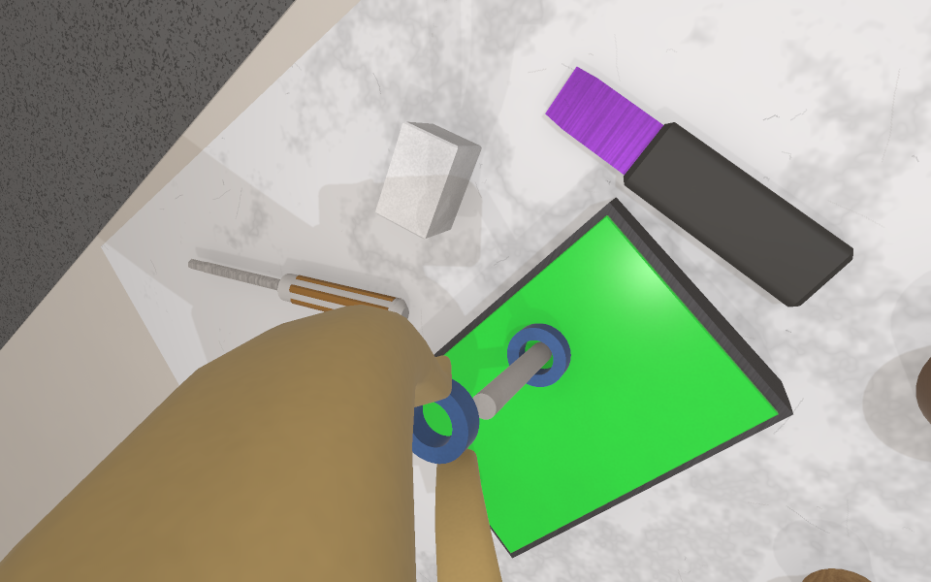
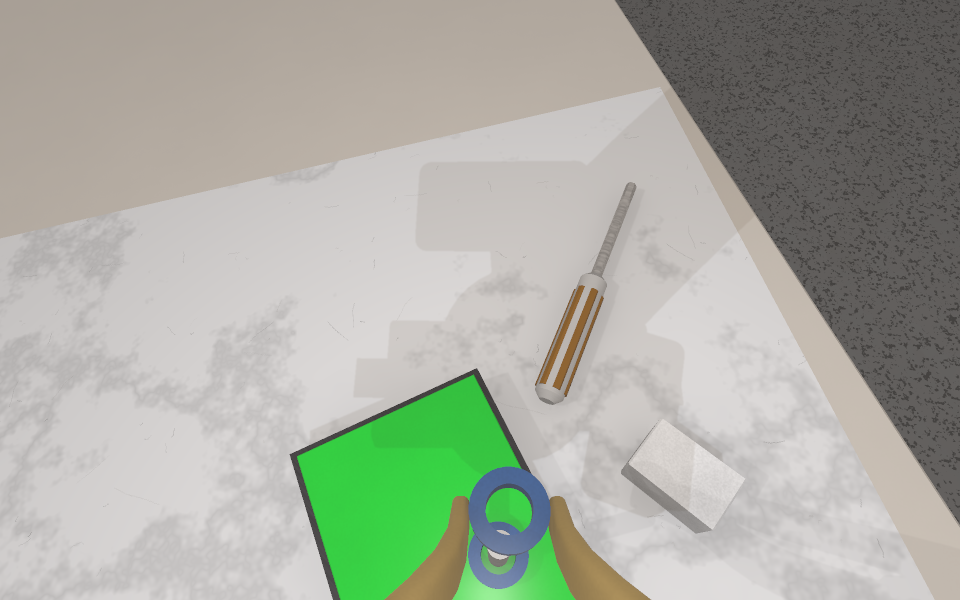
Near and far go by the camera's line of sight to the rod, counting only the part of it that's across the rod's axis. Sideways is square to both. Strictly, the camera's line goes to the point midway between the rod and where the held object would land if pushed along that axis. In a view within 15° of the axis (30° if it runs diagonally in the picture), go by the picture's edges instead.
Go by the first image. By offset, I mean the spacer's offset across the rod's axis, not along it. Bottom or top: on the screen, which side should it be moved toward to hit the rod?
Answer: bottom

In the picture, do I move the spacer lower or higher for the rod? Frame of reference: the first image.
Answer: Move it lower in the picture.

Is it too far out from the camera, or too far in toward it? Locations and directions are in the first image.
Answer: Too far out from the camera, 5.1 mm.

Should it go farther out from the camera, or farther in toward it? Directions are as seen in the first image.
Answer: Farther in toward the camera, 5.1 mm.

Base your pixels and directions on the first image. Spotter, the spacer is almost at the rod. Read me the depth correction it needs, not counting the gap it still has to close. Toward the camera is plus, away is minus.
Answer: +5.1 mm
